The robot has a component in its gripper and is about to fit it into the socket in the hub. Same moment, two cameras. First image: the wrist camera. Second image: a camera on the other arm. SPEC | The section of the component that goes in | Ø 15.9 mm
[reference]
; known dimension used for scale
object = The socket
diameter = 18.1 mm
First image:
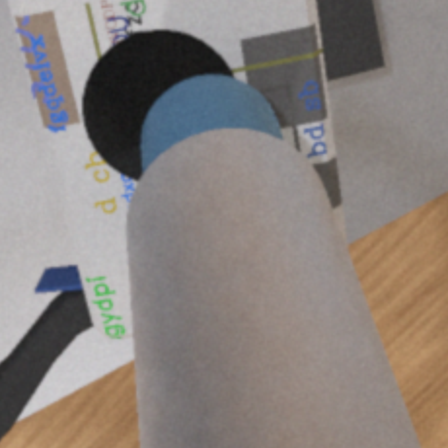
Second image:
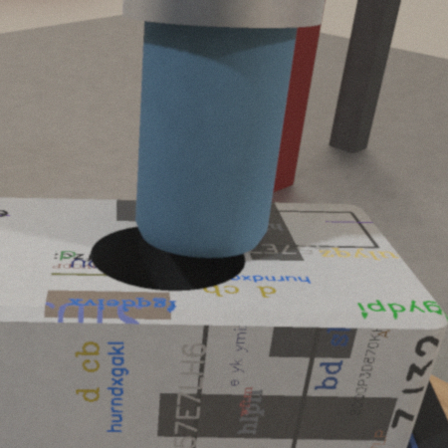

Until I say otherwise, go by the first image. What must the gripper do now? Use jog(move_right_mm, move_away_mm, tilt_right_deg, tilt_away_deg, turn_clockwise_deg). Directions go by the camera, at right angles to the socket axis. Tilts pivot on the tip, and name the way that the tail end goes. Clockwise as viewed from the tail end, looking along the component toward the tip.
jog(-5.3, -3.4, -3, 0, 0)
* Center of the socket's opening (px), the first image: [161, 110]
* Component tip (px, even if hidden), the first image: [209, 138]
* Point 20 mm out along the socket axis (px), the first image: [161, 180]
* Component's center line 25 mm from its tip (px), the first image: [229, 232]
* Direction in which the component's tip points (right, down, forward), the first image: [-0.06, -0.59, 0.81]
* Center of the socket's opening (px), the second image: [167, 254]
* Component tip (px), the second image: [199, 235]
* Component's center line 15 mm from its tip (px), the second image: [212, 106]
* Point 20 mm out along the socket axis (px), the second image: [179, 71]
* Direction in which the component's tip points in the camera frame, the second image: [-0.03, 0.86, 0.51]
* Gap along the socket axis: 0 mm
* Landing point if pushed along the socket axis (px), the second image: [199, 239]
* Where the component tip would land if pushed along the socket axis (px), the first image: [209, 137]
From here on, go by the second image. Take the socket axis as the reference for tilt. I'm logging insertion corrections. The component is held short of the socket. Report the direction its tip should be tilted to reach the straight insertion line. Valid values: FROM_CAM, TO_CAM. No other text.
FROM_CAM
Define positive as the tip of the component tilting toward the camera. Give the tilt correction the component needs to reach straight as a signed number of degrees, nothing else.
-3
